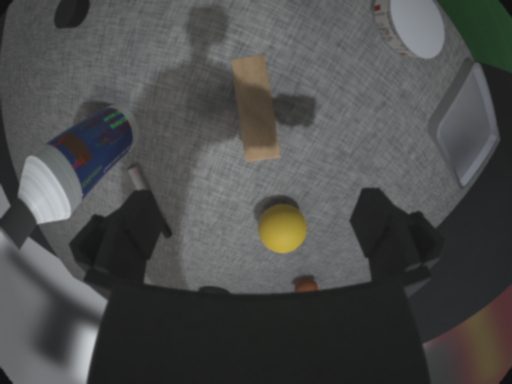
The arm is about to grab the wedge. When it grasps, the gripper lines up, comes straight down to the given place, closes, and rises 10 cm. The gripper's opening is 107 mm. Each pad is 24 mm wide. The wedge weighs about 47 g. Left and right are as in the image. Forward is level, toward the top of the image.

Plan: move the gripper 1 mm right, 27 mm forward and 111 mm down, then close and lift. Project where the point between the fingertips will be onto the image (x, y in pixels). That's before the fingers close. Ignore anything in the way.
(257, 104)

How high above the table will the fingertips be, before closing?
25 mm

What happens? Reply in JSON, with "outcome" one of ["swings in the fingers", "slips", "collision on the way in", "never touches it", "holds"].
{"outcome": "holds"}
